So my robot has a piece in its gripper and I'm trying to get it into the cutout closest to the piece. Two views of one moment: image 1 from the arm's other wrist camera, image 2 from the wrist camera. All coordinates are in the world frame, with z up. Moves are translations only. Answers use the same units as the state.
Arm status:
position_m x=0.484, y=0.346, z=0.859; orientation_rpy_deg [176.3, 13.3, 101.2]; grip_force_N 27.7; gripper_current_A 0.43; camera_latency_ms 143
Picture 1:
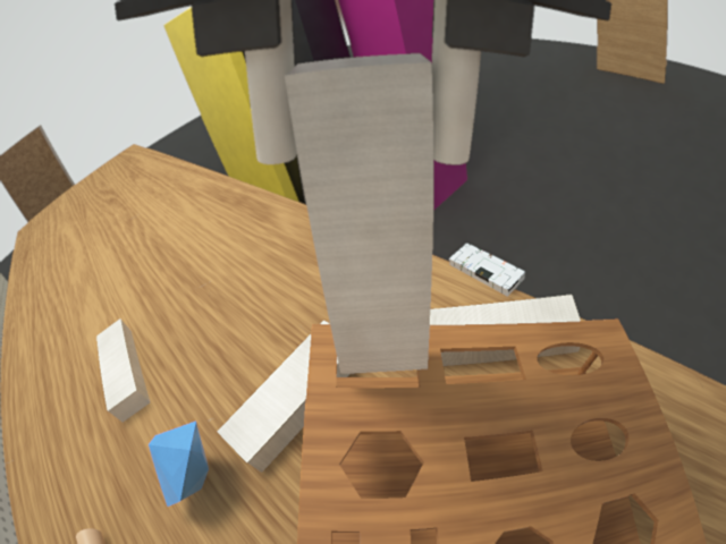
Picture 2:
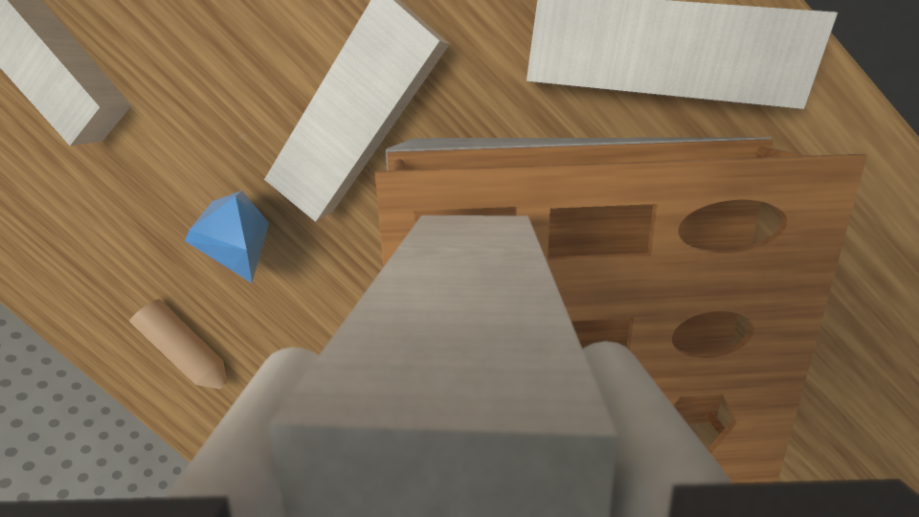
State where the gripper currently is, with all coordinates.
x=0.484, y=0.346, z=0.859
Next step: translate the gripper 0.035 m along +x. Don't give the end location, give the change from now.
x=0.035, y=0.000, z=0.000
